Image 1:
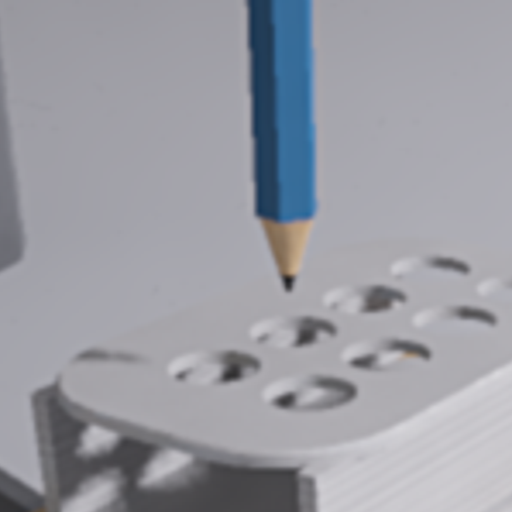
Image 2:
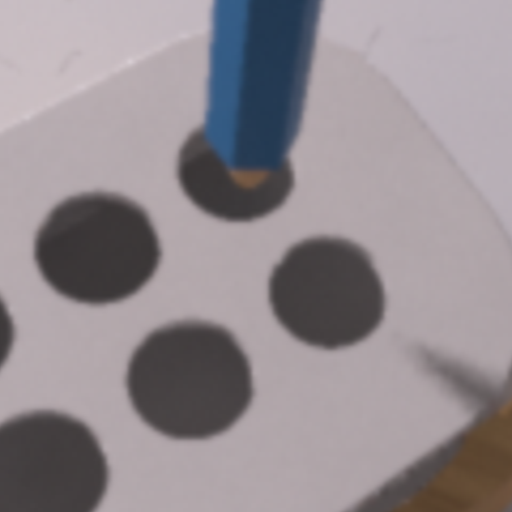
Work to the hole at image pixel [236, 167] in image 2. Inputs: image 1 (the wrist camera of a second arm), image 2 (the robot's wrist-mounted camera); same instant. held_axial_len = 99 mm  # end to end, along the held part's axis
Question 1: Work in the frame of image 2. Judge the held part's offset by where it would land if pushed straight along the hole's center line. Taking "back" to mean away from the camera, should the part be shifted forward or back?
back

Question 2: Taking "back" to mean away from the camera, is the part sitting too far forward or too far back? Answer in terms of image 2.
too far forward

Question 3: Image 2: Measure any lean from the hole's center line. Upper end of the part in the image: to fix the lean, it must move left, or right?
right

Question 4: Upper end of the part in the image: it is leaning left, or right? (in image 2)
left
